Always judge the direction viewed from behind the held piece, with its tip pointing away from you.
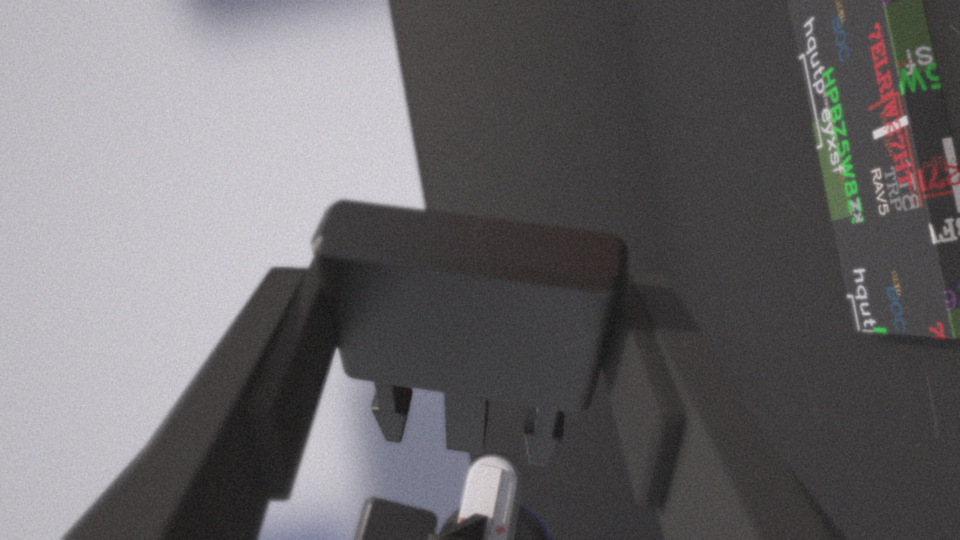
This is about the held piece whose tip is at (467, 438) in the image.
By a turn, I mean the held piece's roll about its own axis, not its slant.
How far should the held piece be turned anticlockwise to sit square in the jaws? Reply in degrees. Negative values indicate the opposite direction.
9
